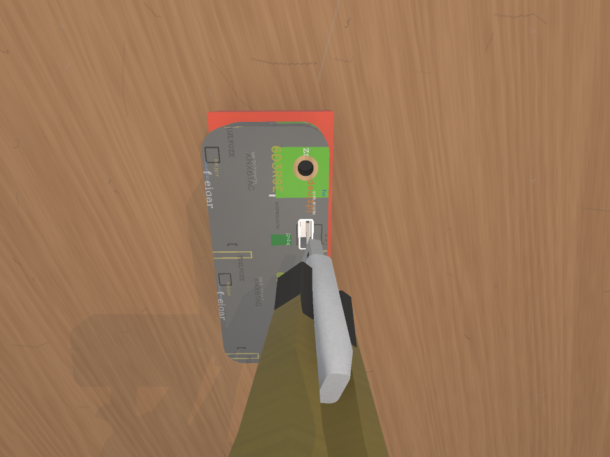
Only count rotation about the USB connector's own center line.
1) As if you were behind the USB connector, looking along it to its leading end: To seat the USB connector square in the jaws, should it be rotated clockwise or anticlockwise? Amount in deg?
clockwise, 30°
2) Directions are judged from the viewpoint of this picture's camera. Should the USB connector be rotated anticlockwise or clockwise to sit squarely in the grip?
clockwise
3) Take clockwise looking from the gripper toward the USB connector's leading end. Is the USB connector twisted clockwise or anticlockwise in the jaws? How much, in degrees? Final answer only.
anticlockwise, 30°
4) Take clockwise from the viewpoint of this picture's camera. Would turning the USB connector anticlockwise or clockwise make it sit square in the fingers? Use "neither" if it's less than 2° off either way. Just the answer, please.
clockwise
